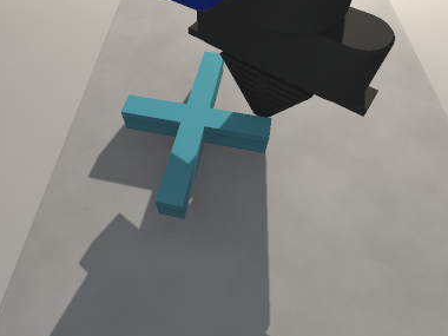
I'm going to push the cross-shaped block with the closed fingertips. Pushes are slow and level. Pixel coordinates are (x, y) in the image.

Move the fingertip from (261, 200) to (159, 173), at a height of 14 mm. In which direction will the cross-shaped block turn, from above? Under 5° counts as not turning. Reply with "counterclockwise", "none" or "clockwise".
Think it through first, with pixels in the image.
In the image, it goes mostly left.
The center of mass is at (195, 123).
The push's line passes below the center of mass.
Pushing left, below the center of mass, turns it clockwise.
Answer: clockwise
